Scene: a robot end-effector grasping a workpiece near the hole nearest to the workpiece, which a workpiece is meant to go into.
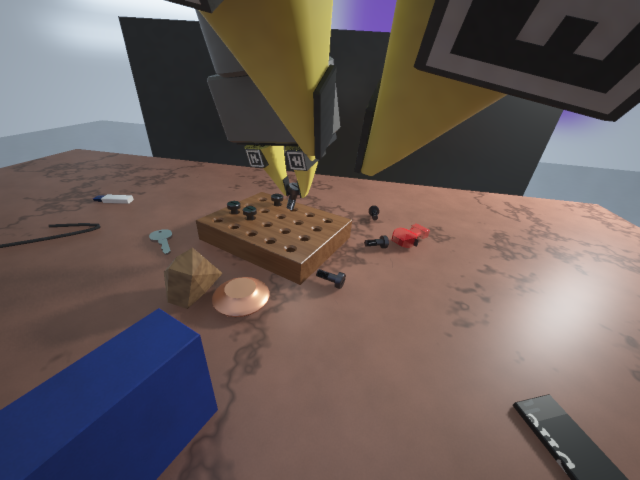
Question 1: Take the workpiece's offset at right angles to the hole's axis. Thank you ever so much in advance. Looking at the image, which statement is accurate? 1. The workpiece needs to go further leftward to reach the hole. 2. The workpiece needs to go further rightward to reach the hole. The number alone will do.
1
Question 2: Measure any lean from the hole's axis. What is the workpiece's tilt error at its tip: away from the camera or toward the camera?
The tip is off by 9° away from the camera.
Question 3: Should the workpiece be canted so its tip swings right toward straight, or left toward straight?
Right
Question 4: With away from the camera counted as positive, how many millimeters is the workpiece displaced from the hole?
5.6 mm
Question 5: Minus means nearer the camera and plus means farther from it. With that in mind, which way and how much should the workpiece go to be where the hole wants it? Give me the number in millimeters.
-5.6 mm
